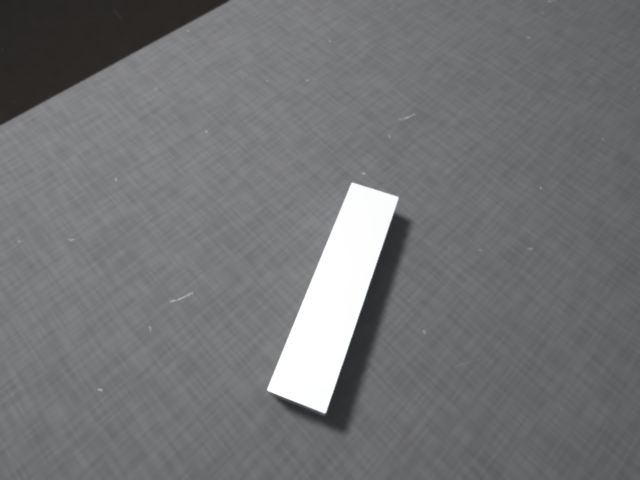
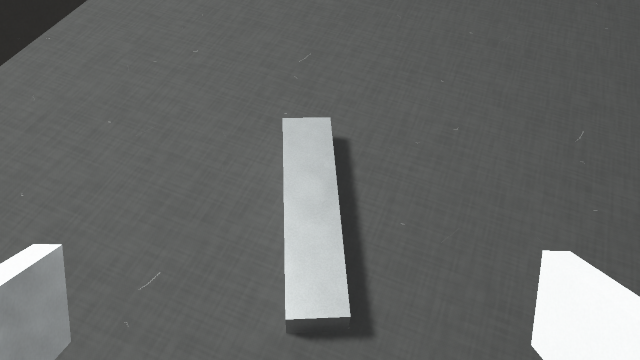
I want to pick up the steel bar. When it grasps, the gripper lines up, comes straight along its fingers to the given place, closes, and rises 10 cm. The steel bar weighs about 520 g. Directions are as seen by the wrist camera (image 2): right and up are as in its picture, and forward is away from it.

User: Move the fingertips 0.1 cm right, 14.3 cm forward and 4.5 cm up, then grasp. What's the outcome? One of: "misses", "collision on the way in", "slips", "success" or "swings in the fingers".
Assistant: misses

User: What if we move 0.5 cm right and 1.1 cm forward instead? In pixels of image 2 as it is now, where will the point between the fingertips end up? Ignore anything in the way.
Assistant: [325, 284]

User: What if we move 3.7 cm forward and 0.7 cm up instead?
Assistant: [308, 241]

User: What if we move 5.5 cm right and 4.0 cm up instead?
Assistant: [547, 118]

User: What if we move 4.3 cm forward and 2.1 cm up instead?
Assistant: [309, 197]

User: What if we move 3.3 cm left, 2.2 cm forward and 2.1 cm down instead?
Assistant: [183, 352]

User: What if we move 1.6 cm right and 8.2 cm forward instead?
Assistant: [351, 245]

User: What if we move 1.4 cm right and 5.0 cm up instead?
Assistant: [366, 74]
